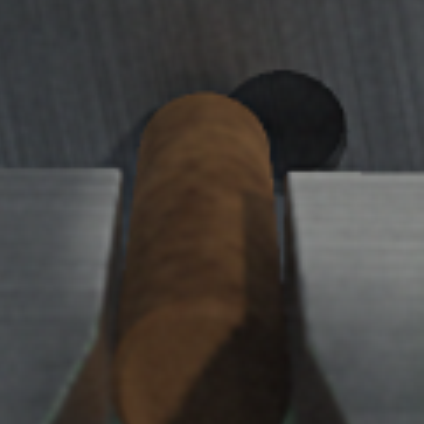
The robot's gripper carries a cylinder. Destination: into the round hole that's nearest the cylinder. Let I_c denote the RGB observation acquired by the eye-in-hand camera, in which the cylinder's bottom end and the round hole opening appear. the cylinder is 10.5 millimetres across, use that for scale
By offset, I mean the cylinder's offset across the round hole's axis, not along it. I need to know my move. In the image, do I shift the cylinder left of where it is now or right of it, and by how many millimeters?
Right of it, 6 mm

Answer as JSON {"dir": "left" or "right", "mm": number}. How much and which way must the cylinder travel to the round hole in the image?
{"dir": "right", "mm": 6}
